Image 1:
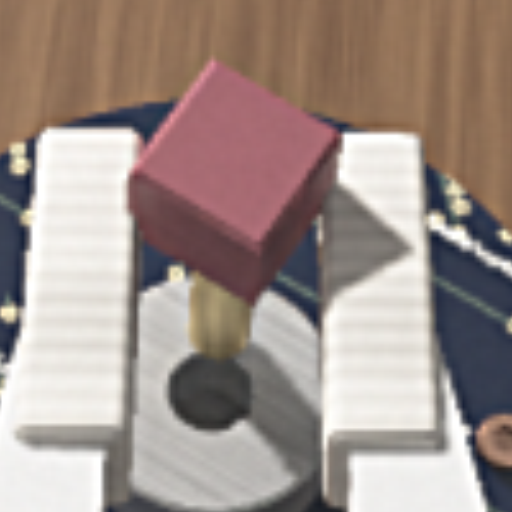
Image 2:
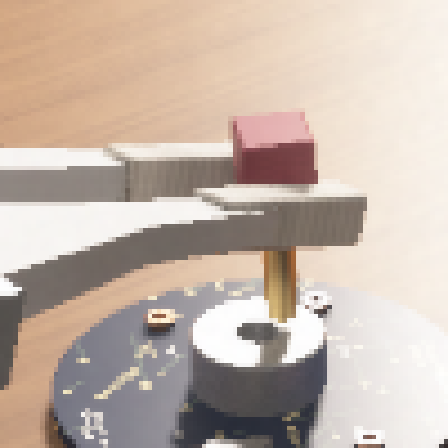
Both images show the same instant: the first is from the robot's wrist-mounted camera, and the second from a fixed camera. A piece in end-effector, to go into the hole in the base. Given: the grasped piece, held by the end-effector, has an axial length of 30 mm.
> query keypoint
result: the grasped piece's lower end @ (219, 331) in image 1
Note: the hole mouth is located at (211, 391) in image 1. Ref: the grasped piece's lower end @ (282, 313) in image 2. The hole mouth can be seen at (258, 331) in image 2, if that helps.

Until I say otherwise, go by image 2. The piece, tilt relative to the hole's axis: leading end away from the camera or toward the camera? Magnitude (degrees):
Away, 1°

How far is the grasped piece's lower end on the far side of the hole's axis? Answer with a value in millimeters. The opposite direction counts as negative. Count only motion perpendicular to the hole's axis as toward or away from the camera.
2.6

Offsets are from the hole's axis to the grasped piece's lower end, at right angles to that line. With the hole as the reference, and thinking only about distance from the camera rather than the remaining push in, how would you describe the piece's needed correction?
Closer to the camera

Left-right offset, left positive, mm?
-3.6 mm

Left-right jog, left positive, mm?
3.6 mm
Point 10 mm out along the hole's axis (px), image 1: (217, 336)
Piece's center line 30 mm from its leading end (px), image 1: (236, 154)
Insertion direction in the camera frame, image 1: [-0.06, 0.48, 0.87]
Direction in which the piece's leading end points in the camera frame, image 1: [-0.05, 0.45, 0.89]
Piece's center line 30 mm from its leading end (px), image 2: (272, 131)
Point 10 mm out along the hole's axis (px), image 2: (257, 271)
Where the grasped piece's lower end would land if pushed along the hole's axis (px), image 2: (282, 322)
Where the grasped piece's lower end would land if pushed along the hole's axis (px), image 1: (218, 339)
